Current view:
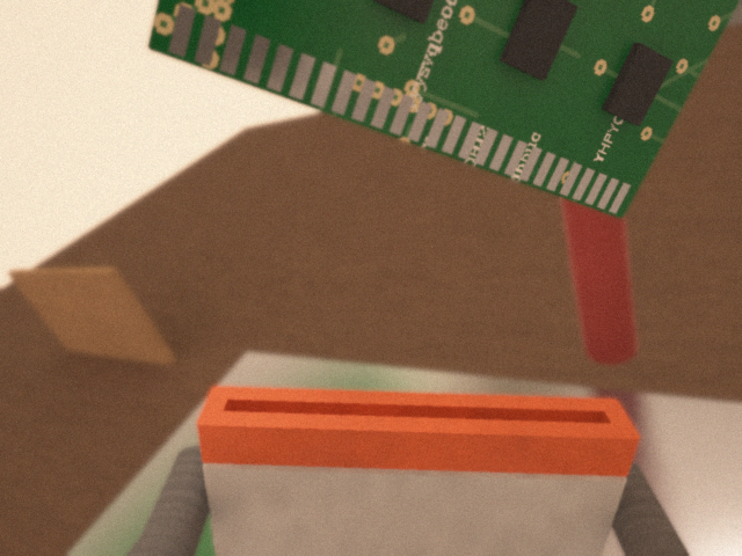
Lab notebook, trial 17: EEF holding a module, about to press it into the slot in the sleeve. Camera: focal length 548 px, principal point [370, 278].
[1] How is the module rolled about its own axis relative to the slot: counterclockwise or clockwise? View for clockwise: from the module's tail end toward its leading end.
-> Counterclockwise
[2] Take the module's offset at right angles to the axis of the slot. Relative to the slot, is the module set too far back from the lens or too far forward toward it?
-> Too far forward toward the lens, 7.8 mm.
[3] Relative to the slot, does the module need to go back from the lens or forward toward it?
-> Back from the lens, 7.8 mm.
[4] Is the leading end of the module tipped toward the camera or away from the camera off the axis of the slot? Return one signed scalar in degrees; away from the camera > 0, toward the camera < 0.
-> -9
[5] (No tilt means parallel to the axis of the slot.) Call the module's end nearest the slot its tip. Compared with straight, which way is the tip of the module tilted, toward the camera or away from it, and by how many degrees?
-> Toward the camera, 9°
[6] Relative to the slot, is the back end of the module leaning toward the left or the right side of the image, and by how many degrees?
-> Toward the right side, 18 degrees
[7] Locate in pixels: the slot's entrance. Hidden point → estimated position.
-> [416, 411]
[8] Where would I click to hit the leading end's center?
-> [432, 151]
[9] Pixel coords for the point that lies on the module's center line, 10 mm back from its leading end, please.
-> [473, 50]
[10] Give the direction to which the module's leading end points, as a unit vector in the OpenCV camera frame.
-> [-0.35, 0.88, 0.31]
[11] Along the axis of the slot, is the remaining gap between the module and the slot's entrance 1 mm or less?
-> No
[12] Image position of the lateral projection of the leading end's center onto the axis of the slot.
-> [440, 135]
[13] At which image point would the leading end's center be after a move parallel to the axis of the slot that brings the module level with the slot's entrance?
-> [409, 449]
